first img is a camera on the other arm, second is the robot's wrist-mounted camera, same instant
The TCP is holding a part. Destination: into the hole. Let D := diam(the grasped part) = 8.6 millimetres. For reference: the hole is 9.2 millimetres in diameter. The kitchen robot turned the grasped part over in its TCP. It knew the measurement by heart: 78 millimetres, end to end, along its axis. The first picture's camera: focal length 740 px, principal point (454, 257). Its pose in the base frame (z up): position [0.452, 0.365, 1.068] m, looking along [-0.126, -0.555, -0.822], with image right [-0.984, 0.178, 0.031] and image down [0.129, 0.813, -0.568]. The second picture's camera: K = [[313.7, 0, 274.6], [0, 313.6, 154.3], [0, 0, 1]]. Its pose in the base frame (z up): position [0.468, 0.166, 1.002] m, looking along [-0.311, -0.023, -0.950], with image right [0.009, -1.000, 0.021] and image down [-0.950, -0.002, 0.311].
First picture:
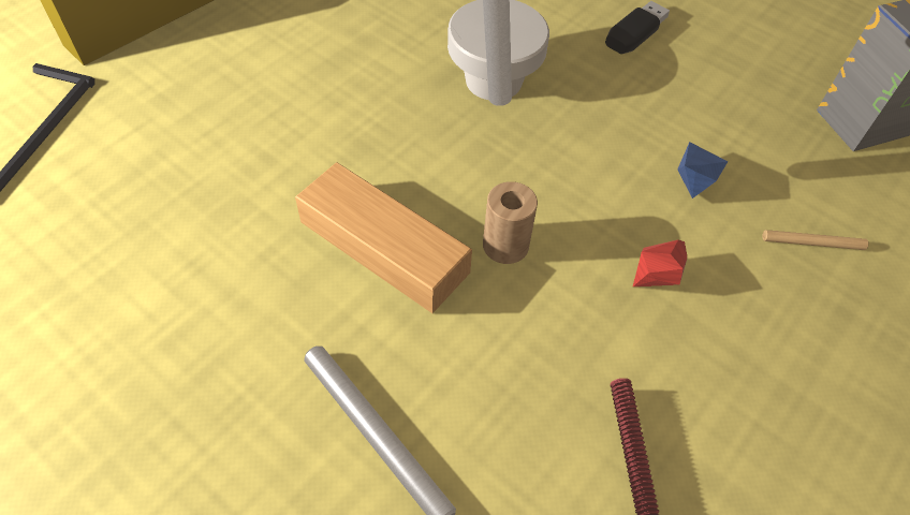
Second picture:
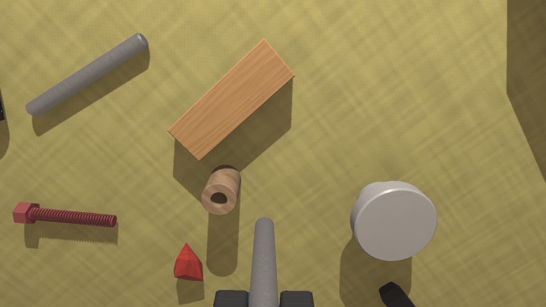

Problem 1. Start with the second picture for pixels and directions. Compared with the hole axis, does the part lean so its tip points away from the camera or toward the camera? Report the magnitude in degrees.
away, 6.6 deg

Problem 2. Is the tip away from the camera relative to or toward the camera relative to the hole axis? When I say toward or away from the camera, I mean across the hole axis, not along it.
toward

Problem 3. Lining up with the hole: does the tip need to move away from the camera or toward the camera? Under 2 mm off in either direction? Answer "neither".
away

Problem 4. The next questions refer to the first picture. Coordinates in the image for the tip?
(500, 99)

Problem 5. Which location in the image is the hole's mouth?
(512, 200)

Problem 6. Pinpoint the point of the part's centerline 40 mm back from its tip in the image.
(496, 10)

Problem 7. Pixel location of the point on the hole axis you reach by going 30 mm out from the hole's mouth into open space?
(520, 146)

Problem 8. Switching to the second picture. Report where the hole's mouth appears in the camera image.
(218, 199)

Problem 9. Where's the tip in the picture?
(264, 224)

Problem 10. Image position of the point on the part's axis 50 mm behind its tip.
(263, 294)

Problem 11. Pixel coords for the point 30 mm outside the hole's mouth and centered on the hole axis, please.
(209, 229)

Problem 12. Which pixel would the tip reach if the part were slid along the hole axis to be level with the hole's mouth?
(265, 196)

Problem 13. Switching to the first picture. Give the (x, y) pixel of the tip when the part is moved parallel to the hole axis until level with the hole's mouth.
(494, 153)

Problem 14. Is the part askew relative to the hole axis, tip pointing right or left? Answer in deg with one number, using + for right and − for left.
6.4

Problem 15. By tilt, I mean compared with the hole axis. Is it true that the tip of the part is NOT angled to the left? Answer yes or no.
yes
